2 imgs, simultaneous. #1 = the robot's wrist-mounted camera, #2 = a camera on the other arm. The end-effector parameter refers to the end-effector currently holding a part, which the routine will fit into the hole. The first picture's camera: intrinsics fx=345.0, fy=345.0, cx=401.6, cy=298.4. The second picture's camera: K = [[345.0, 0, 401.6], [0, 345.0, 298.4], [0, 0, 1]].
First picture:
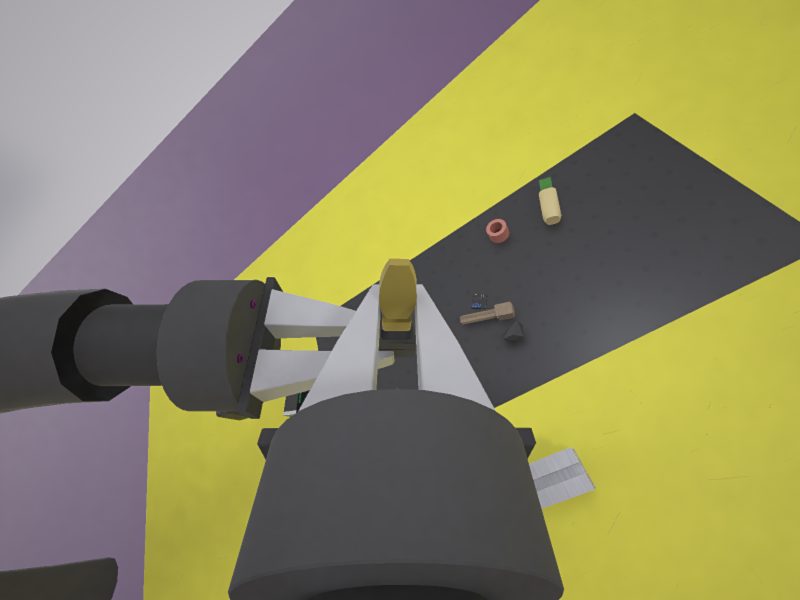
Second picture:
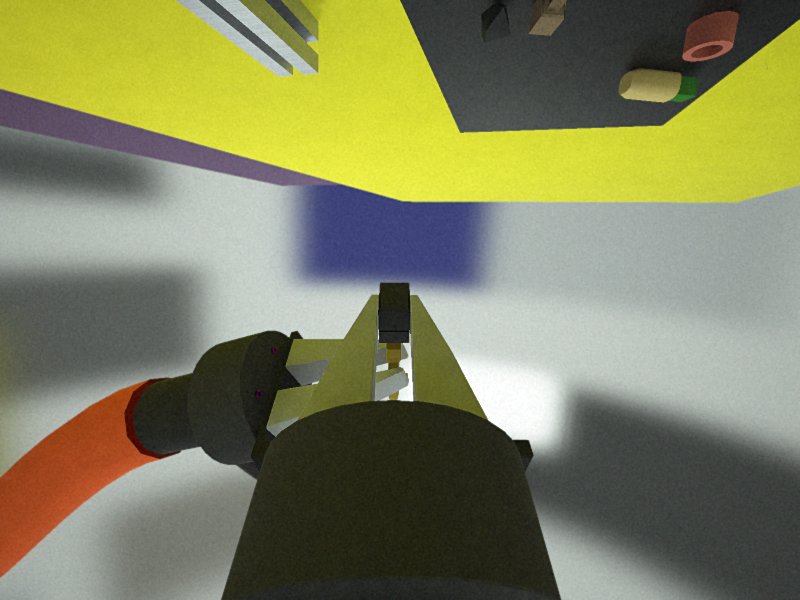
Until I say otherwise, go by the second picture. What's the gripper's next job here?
It's lined up and straight, so push it straight in.
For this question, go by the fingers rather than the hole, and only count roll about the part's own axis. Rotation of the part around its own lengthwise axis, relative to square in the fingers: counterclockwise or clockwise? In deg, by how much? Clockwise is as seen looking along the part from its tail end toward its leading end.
0.0 degrees
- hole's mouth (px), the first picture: (396, 330)
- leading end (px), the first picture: (396, 324)
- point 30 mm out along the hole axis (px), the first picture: (397, 305)
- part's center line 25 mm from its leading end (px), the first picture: (397, 302)
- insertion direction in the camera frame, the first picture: [-0.03, 0.50, 0.87]
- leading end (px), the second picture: (393, 339)
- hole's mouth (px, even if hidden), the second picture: (394, 328)
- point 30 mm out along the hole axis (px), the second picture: (394, 362)
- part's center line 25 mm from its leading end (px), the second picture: (393, 366)
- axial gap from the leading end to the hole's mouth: 9.4 mm
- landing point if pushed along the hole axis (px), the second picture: (393, 328)
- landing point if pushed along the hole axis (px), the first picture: (396, 331)
